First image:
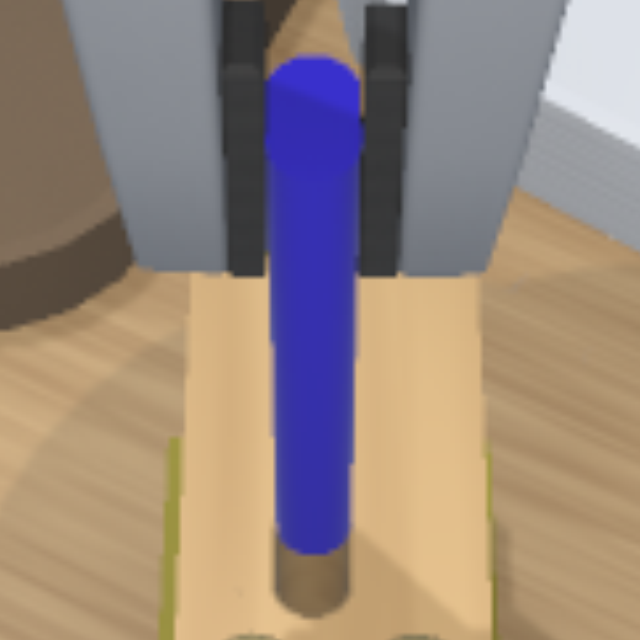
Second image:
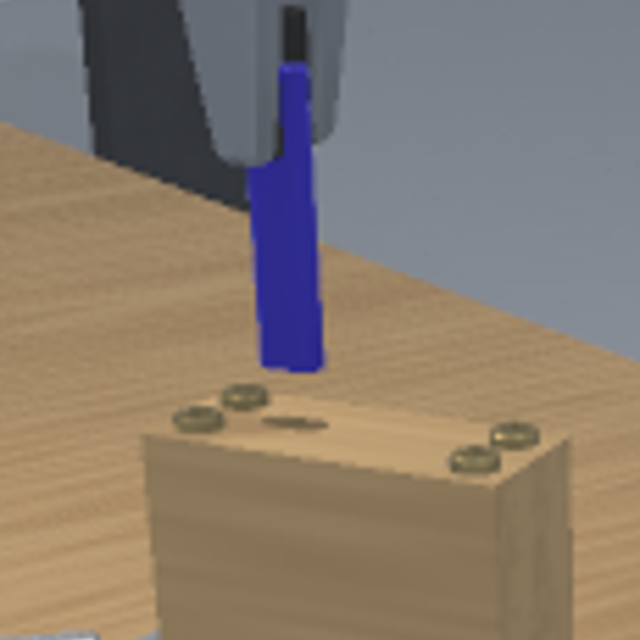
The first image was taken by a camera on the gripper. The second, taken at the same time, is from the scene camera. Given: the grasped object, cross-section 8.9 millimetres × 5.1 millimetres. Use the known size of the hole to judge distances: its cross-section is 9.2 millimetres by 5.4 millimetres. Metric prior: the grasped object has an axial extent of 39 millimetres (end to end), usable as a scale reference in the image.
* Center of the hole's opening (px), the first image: (312, 557)
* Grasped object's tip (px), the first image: (314, 499)
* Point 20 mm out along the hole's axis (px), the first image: (313, 398)
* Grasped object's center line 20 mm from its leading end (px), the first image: (313, 326)
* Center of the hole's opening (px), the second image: (296, 421)
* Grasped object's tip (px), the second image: (292, 365)
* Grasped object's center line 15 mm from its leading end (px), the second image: (285, 254)
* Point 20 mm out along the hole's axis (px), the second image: (287, 275)
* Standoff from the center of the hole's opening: 7.8 mm
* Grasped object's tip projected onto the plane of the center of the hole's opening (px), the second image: (296, 422)
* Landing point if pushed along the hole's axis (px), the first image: (313, 556)

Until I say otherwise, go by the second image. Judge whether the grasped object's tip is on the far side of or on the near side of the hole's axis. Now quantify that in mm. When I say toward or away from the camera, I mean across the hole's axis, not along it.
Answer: 0.1 mm to the near side

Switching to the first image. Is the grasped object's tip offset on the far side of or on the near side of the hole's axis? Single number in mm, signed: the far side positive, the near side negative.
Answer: 0.0
